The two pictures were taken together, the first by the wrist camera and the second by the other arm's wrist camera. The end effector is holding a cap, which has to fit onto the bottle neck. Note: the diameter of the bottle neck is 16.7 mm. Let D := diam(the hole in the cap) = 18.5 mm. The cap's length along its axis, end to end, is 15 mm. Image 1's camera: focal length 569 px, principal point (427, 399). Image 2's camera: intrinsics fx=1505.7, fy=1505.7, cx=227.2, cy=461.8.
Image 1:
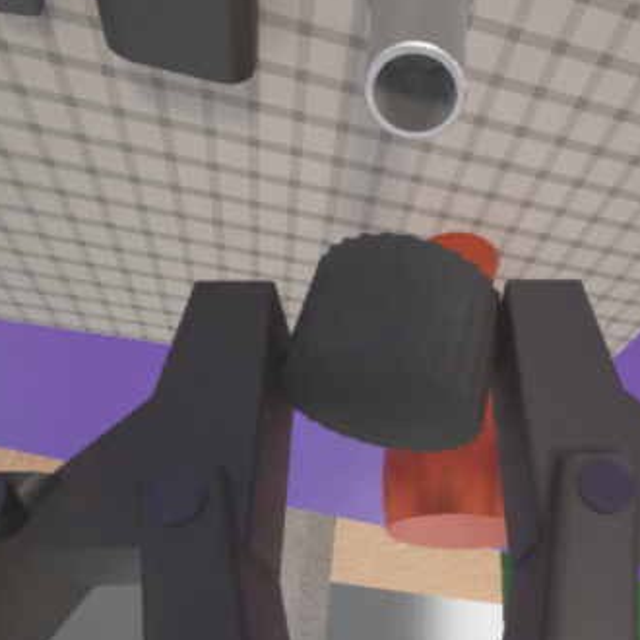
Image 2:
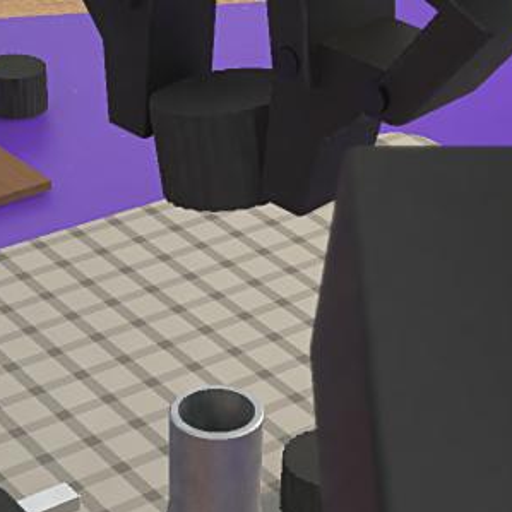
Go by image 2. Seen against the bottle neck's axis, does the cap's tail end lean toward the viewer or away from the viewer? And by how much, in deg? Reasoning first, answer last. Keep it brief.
If it were straight, the cap would be seen about 64° from end-on
It's seen about 70° from end-on
Its tail end leans 70 - 64 = 6° away from the viewer, so its leading end points toward the viewer
=> 6° away
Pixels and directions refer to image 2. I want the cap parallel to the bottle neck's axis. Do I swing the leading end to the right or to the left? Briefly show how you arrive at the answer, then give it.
Leading end at (235, 184)
10 mm back along its center line: (227, 123)
If it were straight, that would be at (237, 125)
The difference has a component of 9.9 px to the left
At about 6.42 px/mm, that's 9.9 / 6.42 = 1.5 mm
Its tail end leans asin(1.5 / 10) = 9° that way, so its leading end points to the right
=> Left
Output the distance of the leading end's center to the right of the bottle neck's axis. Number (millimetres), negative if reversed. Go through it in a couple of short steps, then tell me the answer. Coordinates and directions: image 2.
Leading end at (235, 184), bottle neck at (216, 410)
Gap along the axis ≈ 42.8 mm
Pushed straight on, it lands at (228, 405)
Its miss has a component of 12.1 px to the right
Scale that way ≈ 5.68 px/mm
Offset = 12.1 / 5.68 = 2.1 mm
=> 2.1
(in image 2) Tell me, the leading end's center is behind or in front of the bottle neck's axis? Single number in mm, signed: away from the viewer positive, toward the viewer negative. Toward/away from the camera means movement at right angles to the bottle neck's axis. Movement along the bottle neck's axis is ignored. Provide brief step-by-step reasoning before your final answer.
Image 2: leading end at (235, 184), bottle neck at (216, 410)
Image 1: leading end at (408, 300), bottle neck at (414, 95)
Let g be the gap along the axis, d the offset away from image 2's camera, and s the offset to the right in image 2
s ≈ 2.1 mm
In image 2 it looks 36.1 mm out along the axis: 0.82 g + 0.57 d = 36.1
In image 1 it looks 22.2 mm out along the axis: 0.57 g - 0.61 d - 0.55 s = 22.2
Solving: g = 42.8 mm, d = 1.7 mm
=> 1.7
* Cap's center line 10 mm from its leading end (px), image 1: (389, 370)
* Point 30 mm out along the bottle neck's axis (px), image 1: (407, 236)
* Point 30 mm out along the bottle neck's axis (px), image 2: (220, 259)
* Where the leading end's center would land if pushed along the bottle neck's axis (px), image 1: (419, 80)
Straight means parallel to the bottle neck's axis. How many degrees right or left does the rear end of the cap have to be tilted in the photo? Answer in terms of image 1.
10° right.
